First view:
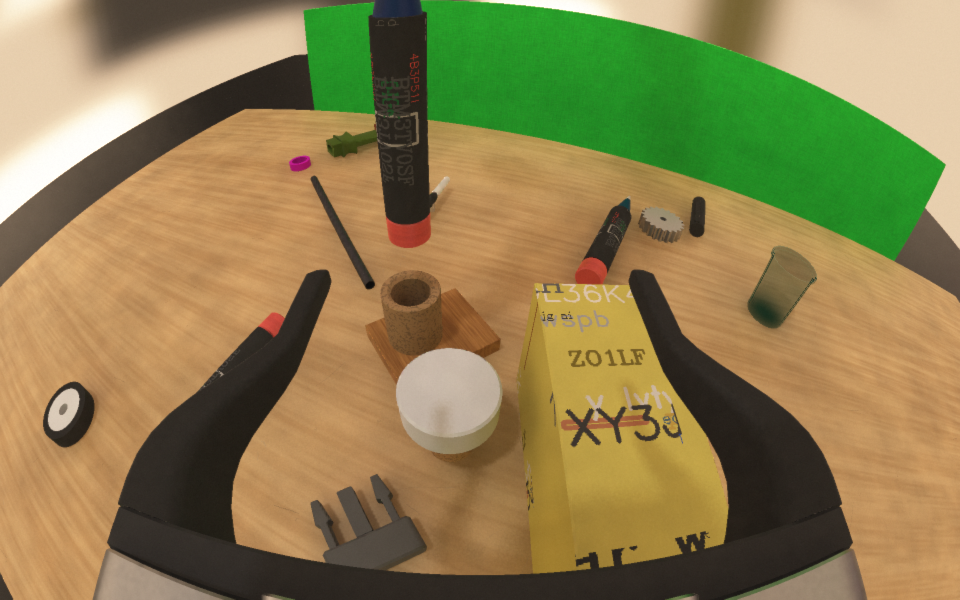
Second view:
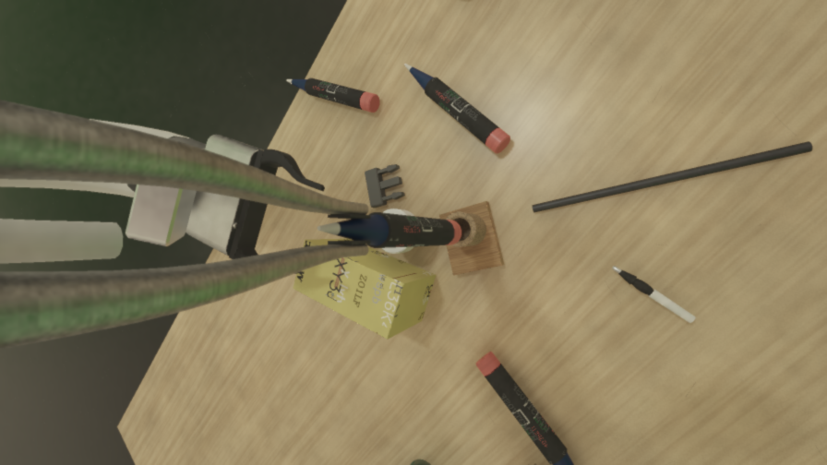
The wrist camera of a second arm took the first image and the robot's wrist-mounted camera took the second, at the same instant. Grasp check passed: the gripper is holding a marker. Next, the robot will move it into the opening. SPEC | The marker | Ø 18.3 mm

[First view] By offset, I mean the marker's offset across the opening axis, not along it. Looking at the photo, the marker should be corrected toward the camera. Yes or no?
Yes
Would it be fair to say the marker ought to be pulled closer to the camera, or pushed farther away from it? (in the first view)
pulled
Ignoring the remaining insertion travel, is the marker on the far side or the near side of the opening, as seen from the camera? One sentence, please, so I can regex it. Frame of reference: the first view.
It is on the far side.
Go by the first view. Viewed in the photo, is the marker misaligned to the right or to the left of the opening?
Right
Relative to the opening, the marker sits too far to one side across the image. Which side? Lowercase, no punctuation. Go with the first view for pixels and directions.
right
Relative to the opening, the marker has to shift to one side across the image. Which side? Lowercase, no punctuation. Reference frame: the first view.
left
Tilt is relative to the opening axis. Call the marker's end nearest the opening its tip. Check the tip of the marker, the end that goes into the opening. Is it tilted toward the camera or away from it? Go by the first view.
Away from it
